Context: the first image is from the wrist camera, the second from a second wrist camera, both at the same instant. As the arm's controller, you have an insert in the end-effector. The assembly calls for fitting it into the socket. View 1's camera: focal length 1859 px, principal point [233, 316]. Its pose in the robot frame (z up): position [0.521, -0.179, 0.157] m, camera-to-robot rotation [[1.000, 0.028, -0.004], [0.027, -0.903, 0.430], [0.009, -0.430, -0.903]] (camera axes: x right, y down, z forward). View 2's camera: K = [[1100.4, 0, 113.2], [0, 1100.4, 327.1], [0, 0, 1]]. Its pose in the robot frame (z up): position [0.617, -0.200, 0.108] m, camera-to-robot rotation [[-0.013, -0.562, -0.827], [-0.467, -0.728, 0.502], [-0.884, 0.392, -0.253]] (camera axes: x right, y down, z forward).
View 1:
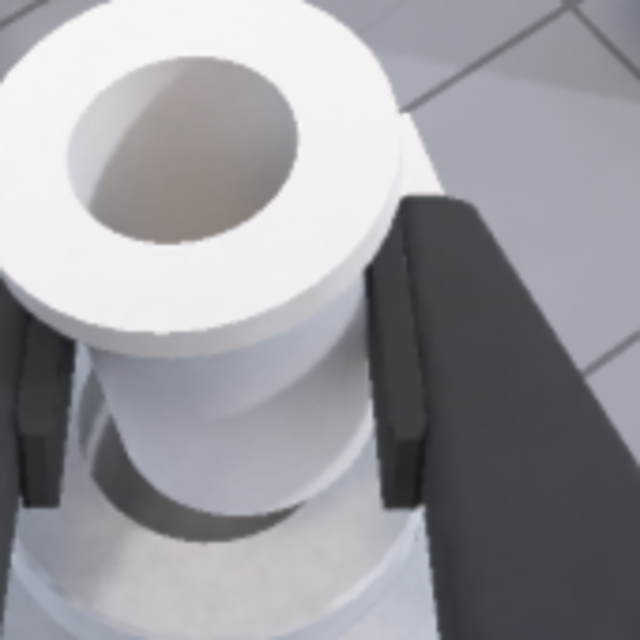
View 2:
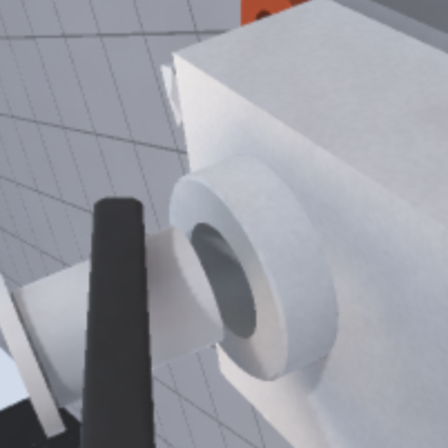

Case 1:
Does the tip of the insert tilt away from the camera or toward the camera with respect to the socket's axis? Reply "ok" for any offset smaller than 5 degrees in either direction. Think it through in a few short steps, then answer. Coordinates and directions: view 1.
If it were straight, the insert would be seen about 23° from end-on
It's seen about 31° from end-on
Its back end leans 31 - 23 = 8° away from the camera, so its tip points toward the camera
Final answer: toward
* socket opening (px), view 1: [208, 418]
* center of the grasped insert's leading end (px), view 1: [246, 397]
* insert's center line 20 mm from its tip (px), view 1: [186, 164]
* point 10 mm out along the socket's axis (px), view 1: [207, 340]
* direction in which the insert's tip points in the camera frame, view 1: [0.13, 0.53, 0.84]
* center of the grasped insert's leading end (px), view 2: [197, 282]
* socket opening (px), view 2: [222, 281]
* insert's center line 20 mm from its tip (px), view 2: [26, 353]
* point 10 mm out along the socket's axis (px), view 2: [143, 316]
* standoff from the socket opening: 3.4 mm
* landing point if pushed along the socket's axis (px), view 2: [224, 270]
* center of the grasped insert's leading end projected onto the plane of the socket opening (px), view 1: [245, 421]
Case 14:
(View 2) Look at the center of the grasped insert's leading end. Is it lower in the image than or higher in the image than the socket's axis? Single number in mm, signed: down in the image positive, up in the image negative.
-0.9
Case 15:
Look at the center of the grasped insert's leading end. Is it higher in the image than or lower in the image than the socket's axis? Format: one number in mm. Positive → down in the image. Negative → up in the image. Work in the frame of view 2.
-0.9
